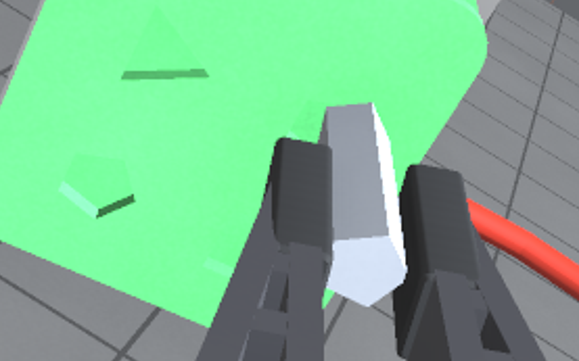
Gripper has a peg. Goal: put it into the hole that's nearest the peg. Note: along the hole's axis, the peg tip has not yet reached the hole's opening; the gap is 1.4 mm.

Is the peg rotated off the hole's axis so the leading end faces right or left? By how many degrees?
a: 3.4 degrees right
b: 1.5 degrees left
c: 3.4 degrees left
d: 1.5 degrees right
b

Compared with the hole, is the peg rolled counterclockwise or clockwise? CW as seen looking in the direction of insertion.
counterclockwise

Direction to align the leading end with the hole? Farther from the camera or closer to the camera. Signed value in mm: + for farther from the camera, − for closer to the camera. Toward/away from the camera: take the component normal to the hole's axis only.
0.6
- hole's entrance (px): (324, 132)
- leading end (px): (351, 132)
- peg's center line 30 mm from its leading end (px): (363, 262)
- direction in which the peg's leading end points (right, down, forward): [-0.02, -0.53, 0.85]
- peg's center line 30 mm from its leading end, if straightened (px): (356, 259)
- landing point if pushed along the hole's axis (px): (351, 127)
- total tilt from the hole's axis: 1.7 degrees
